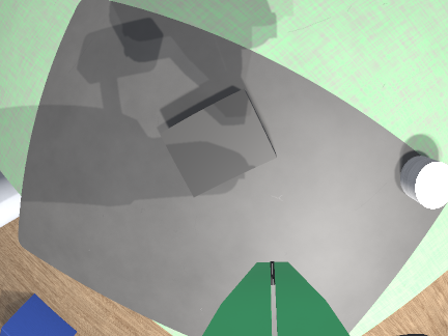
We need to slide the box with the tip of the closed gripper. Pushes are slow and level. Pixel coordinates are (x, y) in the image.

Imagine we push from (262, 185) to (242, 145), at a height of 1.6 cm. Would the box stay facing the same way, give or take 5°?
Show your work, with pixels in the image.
In the image, it goes mostly up.
The center of mass is at (220, 142).
The push's line passes right of the center of mass.
Pushing up, right of the center of mass, turns it counterclockwise.
Answer: No
